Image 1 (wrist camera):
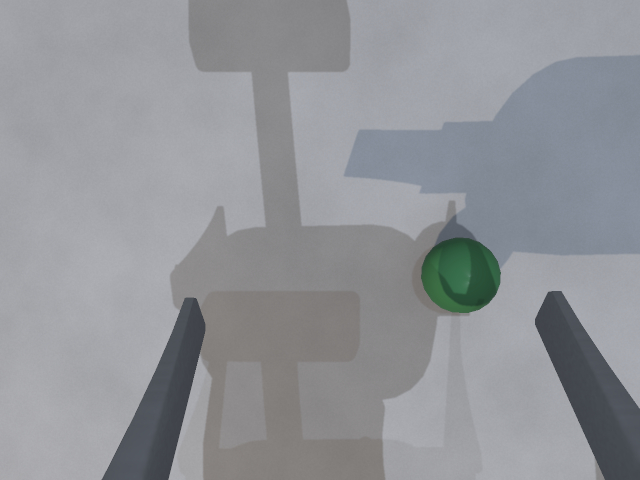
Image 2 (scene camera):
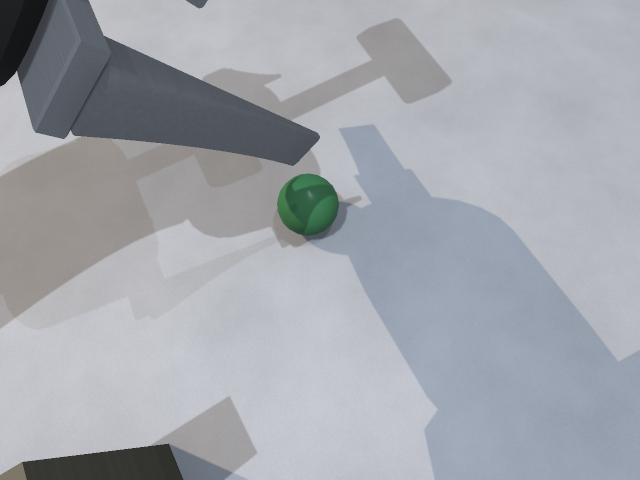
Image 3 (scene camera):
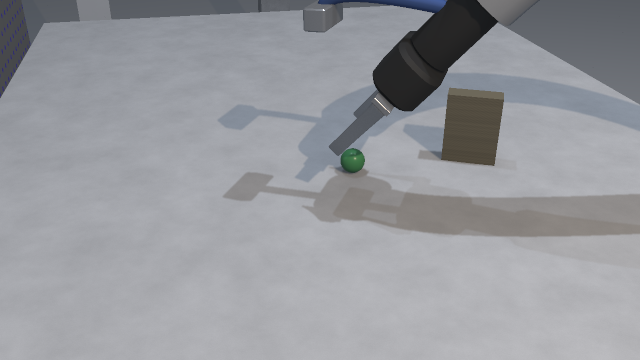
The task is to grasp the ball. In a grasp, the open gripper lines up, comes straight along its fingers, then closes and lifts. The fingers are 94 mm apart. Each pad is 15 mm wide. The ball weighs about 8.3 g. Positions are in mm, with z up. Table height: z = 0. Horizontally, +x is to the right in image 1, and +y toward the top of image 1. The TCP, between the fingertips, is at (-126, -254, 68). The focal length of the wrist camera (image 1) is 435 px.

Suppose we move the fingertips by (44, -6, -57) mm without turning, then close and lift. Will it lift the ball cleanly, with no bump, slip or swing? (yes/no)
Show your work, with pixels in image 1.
Open fingertips: (349, 298) and (582, 293)
Their height above the table: 11 mm
Way in: clear.
The fingers overlap it by 12 mm from their tips.
Width at the pads: 27 mm
Once gripped, the pads press on it about 20° from head-on.
Weight: about 8.3 g
Center of mass: (459, 275)
The pads can hold that.
Answer: yes

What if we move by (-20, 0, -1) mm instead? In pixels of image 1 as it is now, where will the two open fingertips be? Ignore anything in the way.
(134, 310) and (467, 304)

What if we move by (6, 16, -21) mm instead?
(237, 249) and (527, 243)

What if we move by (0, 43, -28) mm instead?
(224, 170) and (503, 163)

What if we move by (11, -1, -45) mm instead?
(264, 290) and (512, 285)

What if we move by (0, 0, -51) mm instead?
(239, 286) and (478, 281)

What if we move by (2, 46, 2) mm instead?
(205, 146) and (558, 136)

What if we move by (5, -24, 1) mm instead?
(217, 398) and (559, 394)
